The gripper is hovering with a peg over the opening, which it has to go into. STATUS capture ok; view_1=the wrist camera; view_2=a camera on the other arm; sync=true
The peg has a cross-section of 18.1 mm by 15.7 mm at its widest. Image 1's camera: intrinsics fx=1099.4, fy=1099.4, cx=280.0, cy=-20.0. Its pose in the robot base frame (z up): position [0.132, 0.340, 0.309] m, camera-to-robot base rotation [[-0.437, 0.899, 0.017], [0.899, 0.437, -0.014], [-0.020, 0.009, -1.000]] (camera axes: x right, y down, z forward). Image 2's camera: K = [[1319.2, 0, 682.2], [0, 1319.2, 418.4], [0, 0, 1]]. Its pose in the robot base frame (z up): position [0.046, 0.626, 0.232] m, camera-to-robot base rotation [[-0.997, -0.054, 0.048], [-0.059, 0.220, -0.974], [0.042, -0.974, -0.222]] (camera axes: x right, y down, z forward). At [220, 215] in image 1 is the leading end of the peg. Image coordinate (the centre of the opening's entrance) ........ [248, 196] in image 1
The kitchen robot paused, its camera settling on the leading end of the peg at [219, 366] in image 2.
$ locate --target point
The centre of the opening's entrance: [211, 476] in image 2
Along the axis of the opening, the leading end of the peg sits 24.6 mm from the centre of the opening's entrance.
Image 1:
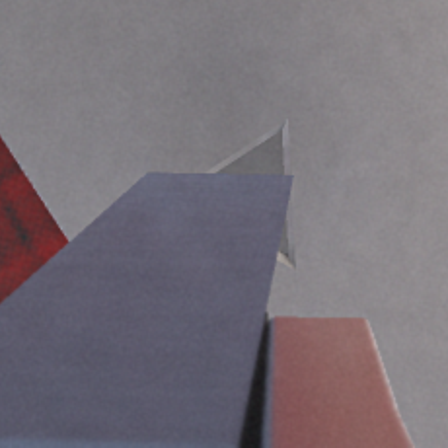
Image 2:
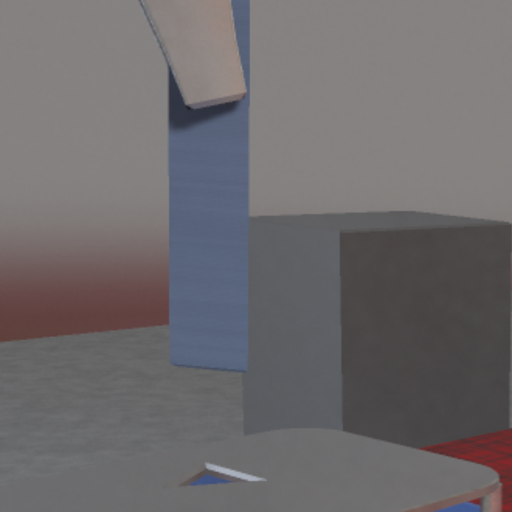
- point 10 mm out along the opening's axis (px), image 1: [244, 211]
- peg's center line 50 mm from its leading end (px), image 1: [158, 333]
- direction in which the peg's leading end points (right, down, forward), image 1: [0.04, 0.03, 1.00]
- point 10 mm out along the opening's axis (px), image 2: [210, 433]
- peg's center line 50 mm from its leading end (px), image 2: [220, 137]
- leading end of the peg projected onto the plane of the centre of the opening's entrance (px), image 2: [223, 473]
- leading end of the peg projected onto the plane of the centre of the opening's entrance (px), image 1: [233, 177]
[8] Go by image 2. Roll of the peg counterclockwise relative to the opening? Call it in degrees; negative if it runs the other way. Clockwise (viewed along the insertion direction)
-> -34
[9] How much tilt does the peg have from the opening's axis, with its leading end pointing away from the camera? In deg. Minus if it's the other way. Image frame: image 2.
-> -1
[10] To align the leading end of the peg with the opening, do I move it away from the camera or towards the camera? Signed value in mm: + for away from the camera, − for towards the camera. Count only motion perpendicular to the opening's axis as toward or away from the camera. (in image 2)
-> -2.4
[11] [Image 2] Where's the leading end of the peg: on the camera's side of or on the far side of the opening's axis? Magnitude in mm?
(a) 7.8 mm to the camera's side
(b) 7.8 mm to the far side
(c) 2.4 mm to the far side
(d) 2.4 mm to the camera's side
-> c
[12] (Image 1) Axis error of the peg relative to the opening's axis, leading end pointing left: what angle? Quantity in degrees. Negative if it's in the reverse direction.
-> -1
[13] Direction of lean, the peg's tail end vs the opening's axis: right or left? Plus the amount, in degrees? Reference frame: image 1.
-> left, 1°
